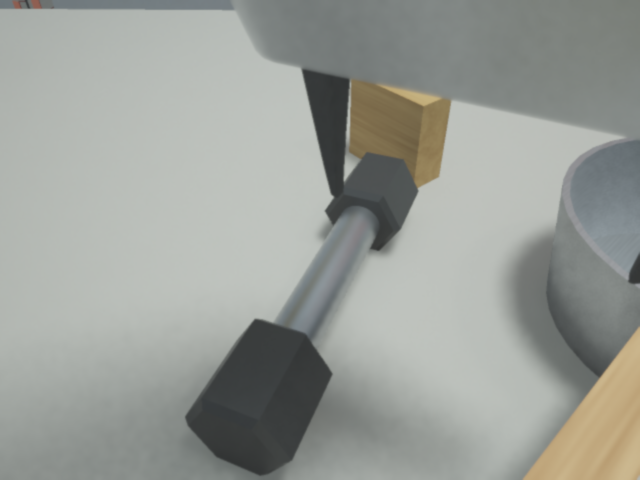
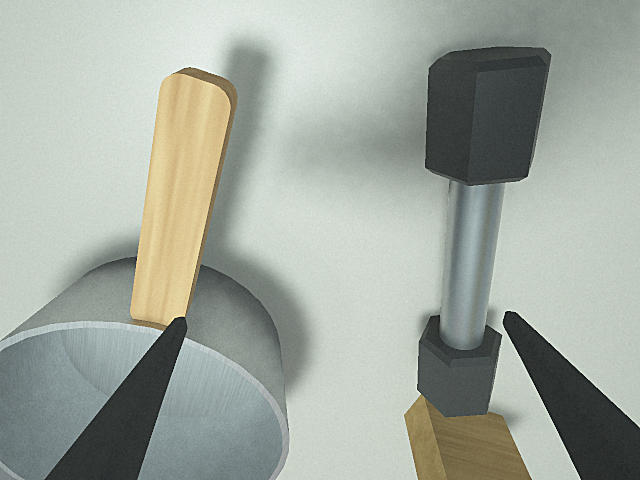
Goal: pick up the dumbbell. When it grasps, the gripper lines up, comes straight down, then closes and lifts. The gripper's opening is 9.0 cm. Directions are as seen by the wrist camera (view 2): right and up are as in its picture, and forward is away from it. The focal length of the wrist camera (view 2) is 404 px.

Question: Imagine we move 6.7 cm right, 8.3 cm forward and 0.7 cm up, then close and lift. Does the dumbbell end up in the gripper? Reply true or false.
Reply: false

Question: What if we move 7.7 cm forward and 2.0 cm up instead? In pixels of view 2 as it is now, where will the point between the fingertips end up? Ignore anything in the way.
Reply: (335, 246)

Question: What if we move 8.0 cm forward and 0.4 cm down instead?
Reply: (334, 295)

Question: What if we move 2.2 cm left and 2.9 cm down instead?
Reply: (269, 422)
